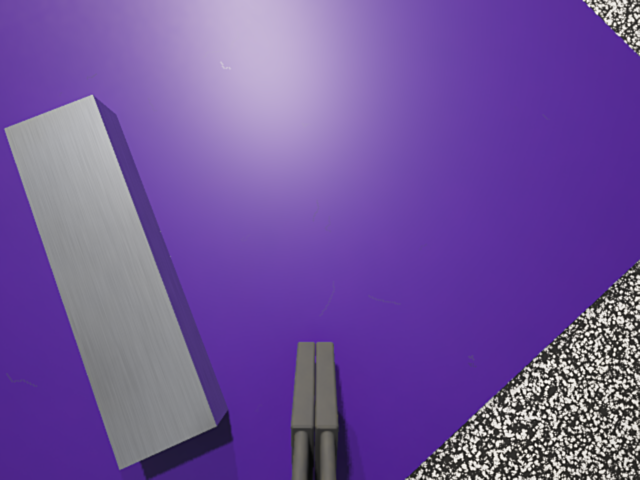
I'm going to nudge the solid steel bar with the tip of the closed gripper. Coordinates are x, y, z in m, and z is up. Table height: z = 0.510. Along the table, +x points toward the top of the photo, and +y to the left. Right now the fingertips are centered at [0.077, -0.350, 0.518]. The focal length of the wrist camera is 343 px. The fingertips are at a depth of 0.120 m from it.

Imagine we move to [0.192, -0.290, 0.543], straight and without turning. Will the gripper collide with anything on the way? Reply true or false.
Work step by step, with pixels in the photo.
Path of the gripper's tip: [315, 368] to [125, 13]
Height above the table: 0.008 m to 0.033 m
Nothing is in the way.
Answer: false
